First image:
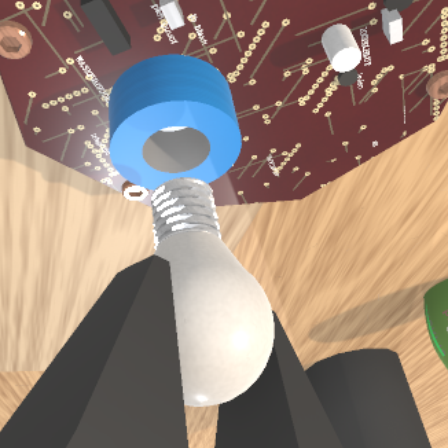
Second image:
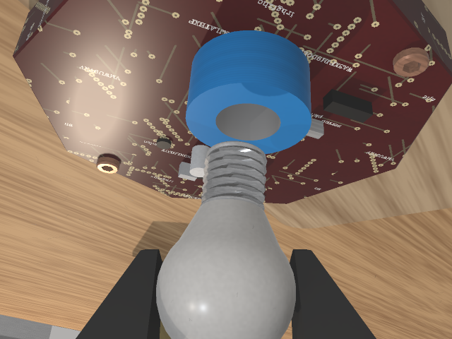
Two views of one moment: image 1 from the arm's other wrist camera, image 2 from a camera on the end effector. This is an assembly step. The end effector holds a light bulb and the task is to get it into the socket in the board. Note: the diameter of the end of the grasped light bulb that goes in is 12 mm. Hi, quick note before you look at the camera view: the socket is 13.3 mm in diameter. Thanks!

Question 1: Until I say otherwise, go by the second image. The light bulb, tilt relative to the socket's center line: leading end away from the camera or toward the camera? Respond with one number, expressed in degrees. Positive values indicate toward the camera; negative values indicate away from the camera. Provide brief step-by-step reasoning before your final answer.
If it were straight, the light bulb would be seen about 59° from end-on
It's seen about 60° from end-on
Its tail end leans 60 - 59 = 1° away from the camera, so its leading end points toward the camera
Answer: 1

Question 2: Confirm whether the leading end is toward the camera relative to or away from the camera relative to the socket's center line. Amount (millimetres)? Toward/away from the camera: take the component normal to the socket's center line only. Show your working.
The second image: leading end at (236, 156), socket at (247, 123)
The first image: leading end at (181, 195), socket at (176, 150)
Let g be the gap along the axis, d the offset away from the second image's camera, and s the offset to the right in the second image
s ≈ -2.0 mm
In the second image it looks 6.4 mm out along the axis: 0.82 g + 0.57 d + 0.01 s = 6.4
In the first image it looks 8.5 mm out along the axis: 0.74 g - 0.44 d - 0.51 s = 8.5
Solving: g = 9.1 mm, d = -1.8 mm
Answer: toward, 1.8 mm
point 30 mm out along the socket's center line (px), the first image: (193, 289)
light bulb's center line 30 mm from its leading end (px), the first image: (203, 351)
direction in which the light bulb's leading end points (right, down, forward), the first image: [-0.14, -0.79, 0.59]
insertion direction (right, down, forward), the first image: [-0.12, -0.79, 0.60]
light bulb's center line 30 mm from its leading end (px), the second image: (224, 315)
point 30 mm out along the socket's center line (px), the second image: (241, 265)
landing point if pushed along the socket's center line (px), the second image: (238, 117)
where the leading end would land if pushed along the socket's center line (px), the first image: (177, 159)
